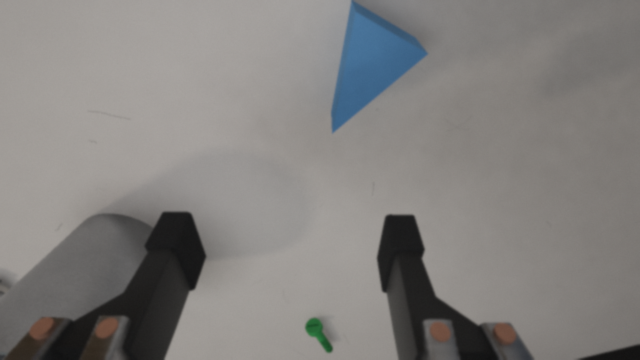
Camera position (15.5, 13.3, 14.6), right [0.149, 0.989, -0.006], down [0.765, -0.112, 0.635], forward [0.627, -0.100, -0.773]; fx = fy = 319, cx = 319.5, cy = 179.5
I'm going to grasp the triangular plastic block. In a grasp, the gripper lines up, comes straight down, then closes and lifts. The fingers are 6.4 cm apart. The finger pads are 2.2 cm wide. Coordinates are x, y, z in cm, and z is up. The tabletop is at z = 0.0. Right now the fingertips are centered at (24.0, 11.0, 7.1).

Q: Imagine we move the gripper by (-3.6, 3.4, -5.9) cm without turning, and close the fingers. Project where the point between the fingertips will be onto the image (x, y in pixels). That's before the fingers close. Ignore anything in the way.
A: (363, 64)

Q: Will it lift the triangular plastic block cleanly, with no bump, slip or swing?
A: Yes
